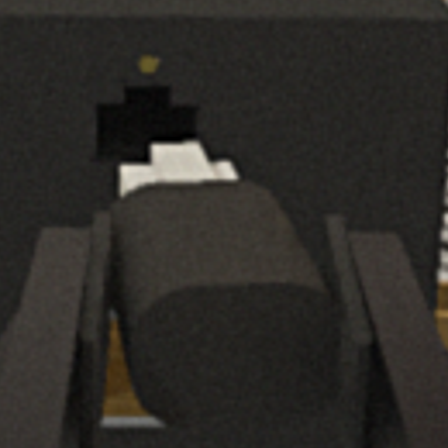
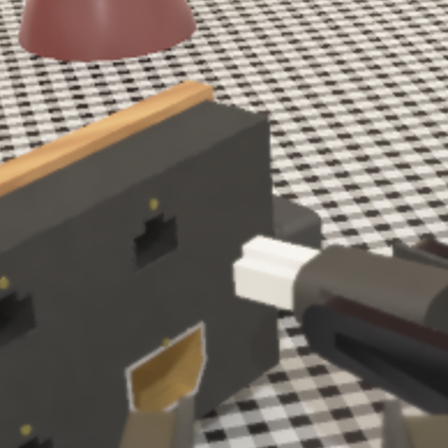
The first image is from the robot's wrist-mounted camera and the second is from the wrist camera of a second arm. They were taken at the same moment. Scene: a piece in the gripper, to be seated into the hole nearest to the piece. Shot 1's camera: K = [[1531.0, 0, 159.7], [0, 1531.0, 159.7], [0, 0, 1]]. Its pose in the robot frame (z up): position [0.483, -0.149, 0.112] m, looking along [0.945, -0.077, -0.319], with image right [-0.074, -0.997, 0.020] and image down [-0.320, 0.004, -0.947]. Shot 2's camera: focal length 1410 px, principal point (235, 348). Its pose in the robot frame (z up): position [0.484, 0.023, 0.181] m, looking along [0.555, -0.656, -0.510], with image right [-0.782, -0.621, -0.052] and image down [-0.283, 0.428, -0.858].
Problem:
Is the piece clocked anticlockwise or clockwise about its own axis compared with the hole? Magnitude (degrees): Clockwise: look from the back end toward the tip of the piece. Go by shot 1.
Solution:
Anticlockwise, 1 deg
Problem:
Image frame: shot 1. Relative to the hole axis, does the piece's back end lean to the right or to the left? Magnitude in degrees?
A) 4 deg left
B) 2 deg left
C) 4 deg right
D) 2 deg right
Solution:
C
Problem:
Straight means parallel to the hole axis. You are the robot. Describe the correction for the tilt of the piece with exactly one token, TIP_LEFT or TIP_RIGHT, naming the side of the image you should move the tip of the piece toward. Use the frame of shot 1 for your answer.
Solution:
TIP_RIGHT
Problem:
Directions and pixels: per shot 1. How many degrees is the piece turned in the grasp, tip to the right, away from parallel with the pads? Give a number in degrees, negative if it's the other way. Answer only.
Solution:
-7
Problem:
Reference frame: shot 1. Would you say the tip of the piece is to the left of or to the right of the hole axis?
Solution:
Right
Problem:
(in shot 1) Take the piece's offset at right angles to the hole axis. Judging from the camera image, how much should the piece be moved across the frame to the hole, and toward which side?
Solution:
2.1 mm toward the left
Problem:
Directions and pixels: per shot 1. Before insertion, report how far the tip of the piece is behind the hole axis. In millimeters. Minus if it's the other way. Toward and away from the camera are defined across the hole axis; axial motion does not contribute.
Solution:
-0.2
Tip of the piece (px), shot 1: (174, 192)
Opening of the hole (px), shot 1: (146, 132)
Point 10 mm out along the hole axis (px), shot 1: (150, 158)
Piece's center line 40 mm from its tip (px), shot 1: (234, 345)
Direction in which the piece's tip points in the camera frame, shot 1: [-0.11, -0.29, 0.95]
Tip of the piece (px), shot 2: (251, 266)
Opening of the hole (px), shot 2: (156, 243)
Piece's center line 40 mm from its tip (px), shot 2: (435, 314)
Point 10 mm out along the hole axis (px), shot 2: (193, 255)
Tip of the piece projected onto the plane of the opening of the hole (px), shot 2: (162, 236)
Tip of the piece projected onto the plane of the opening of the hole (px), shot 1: (163, 127)
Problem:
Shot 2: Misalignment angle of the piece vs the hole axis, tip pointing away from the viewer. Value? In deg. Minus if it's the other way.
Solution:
-2
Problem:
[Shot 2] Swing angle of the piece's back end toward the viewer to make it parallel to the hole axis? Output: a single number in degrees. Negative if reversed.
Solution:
2
